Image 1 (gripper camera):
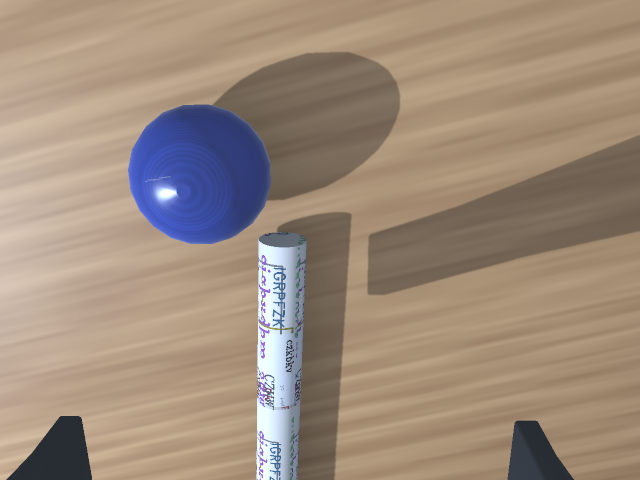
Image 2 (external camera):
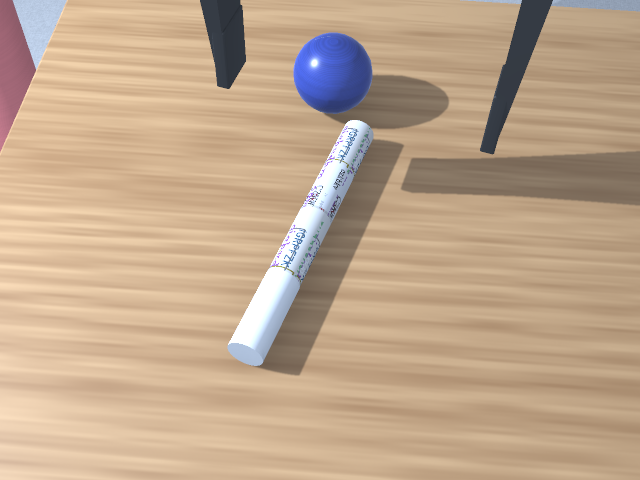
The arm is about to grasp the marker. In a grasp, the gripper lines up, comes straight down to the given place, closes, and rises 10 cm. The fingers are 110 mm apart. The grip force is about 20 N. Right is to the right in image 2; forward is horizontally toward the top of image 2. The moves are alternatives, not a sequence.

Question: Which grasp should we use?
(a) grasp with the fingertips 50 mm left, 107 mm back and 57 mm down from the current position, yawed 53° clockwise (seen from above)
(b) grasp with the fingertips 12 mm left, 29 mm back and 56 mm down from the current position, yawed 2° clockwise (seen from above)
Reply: (b)

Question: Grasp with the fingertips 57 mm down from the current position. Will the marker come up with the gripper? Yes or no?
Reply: Yes

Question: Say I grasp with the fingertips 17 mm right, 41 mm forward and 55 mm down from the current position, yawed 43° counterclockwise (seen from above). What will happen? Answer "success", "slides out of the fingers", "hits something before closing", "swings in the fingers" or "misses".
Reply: slides out of the fingers

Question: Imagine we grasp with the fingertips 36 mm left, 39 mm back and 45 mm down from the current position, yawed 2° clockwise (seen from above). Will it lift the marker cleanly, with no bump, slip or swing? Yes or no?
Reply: No
